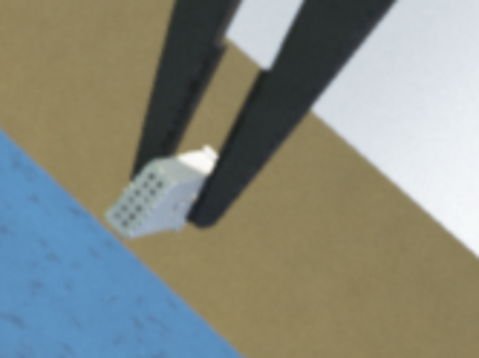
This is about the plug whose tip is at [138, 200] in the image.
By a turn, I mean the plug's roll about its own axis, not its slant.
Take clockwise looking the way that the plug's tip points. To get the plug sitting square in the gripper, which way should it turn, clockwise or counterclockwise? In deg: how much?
Clockwise, 14.1°
